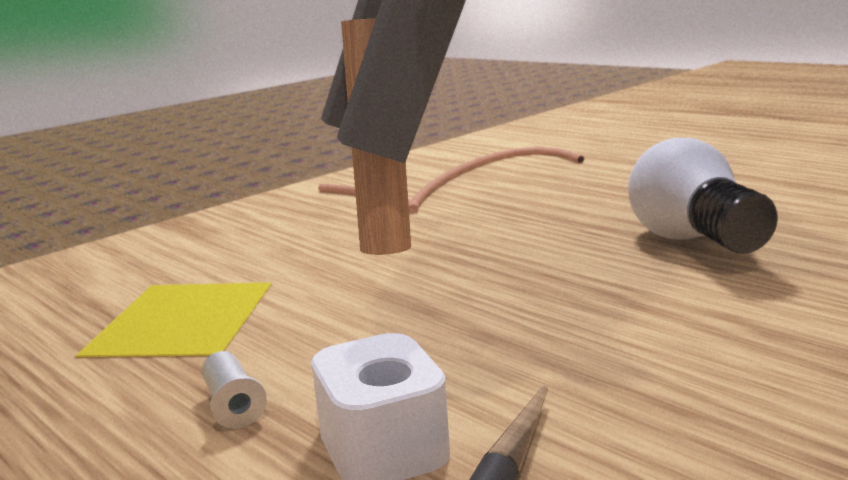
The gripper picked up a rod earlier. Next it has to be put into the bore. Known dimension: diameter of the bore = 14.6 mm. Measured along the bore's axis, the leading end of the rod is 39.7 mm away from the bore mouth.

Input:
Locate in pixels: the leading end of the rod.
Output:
(385, 248)
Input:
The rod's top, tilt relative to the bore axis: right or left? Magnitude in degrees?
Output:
right, 1°
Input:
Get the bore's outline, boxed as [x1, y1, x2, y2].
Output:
[358, 358, 411, 384]
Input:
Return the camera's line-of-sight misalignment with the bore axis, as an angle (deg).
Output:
61°
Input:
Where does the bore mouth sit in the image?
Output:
(384, 371)
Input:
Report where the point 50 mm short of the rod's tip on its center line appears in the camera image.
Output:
(369, 37)
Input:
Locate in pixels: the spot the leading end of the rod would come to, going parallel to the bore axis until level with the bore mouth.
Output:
(398, 390)
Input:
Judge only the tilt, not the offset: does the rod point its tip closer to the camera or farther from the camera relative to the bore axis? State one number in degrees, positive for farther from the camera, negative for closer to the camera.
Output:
-6
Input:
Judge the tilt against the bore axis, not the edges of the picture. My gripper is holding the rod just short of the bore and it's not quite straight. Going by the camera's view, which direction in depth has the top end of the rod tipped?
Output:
Away from the camera
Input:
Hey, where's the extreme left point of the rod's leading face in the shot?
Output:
(360, 250)
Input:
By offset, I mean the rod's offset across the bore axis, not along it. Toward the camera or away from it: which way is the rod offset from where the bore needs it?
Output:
Toward
